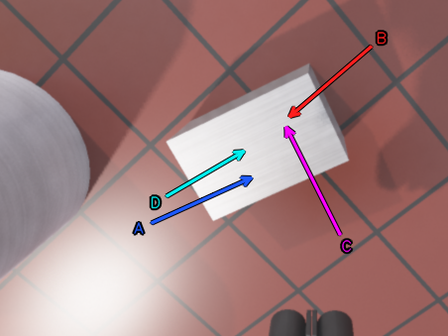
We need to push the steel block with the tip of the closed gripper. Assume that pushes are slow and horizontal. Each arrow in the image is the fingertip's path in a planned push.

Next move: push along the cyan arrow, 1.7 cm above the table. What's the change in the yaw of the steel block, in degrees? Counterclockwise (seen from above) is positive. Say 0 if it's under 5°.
0
